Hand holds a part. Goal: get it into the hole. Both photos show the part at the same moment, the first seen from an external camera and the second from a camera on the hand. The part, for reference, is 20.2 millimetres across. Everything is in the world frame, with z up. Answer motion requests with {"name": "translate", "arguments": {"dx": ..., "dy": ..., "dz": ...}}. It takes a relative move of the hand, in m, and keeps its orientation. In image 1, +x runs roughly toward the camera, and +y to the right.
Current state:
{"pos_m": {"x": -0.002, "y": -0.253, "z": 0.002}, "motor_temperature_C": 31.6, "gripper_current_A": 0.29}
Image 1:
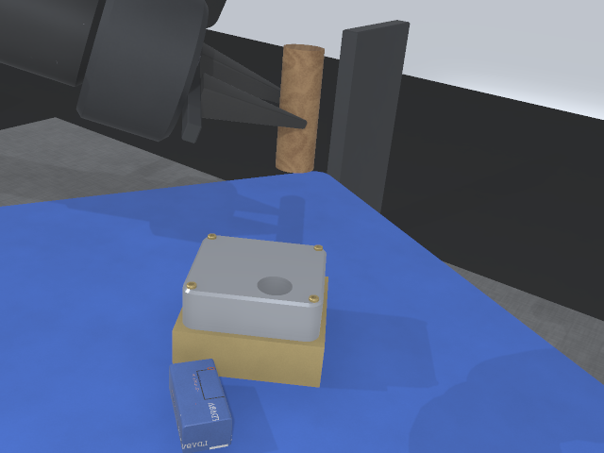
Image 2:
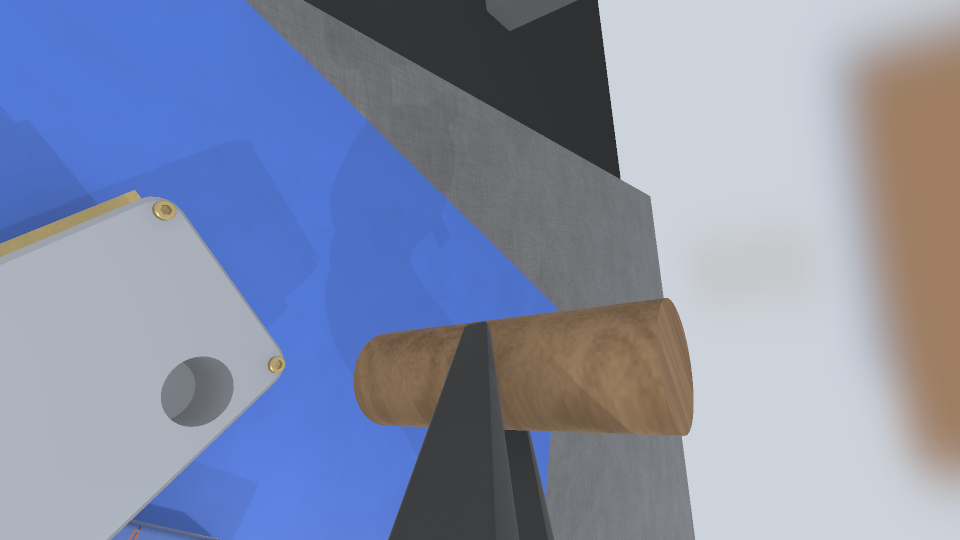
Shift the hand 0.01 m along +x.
{"name": "translate", "arguments": {"dx": 0.010, "dy": 0.000, "dz": 0.000}}
